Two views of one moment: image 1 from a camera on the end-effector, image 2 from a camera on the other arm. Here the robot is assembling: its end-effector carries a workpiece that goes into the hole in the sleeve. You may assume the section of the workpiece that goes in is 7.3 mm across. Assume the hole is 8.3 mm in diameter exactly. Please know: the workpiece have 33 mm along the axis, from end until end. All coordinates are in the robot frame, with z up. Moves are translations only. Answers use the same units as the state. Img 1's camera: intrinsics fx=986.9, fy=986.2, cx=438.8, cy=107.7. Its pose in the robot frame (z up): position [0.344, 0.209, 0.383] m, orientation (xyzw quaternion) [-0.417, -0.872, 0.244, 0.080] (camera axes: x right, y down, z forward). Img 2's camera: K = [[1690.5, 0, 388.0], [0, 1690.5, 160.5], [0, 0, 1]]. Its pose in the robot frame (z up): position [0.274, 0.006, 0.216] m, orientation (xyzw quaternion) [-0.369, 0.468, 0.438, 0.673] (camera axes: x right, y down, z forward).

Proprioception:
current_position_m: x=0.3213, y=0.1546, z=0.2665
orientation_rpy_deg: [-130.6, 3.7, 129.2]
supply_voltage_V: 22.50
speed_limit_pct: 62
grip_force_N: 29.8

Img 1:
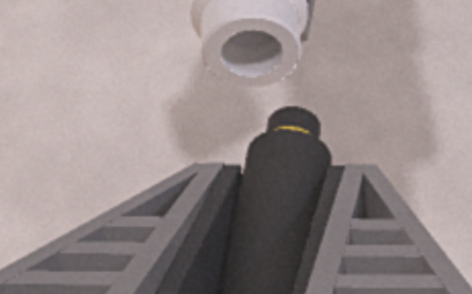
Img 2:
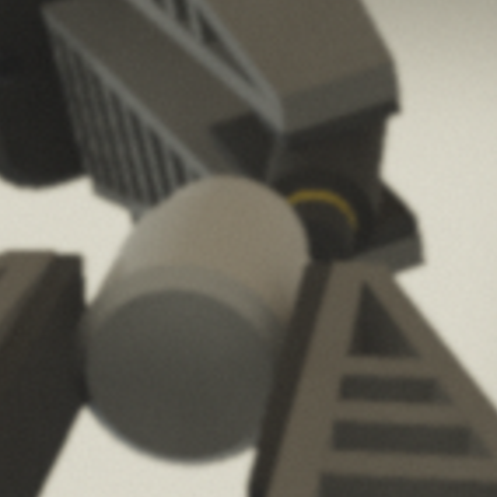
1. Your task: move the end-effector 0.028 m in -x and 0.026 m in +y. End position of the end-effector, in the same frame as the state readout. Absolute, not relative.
x=0.2933, y=0.1806, z=0.2665
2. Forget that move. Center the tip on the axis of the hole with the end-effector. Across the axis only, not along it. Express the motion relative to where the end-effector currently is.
x=0.0022, y=-0.0037, z=0.0058
